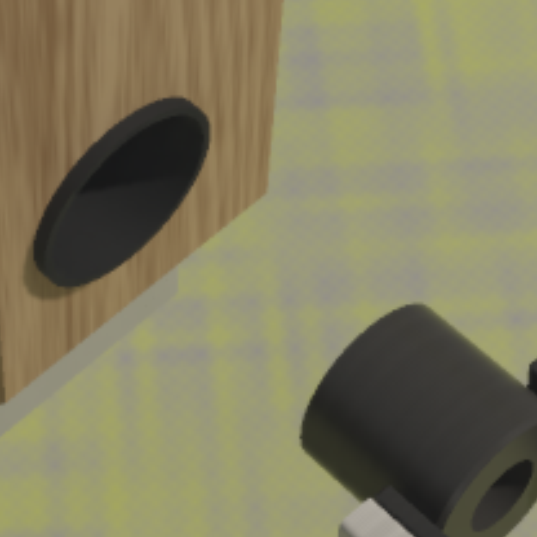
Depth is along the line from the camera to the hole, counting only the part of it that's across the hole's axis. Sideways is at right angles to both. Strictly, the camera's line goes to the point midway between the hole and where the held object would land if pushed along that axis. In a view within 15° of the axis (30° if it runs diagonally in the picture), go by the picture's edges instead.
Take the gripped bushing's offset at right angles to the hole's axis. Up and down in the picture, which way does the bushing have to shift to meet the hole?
Down
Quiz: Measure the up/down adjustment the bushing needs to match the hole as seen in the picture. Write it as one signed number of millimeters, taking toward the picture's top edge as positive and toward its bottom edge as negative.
-2.7 mm
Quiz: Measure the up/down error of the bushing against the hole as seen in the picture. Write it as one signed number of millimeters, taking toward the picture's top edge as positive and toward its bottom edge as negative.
+2.7 mm
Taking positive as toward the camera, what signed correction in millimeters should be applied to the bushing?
-5.8 mm
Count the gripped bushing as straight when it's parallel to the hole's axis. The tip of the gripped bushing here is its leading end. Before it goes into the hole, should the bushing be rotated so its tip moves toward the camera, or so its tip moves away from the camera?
It should be rotated so its tip moves toward the camera.
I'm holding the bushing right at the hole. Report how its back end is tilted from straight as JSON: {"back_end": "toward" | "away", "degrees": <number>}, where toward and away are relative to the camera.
{"back_end": "toward", "degrees": 6}
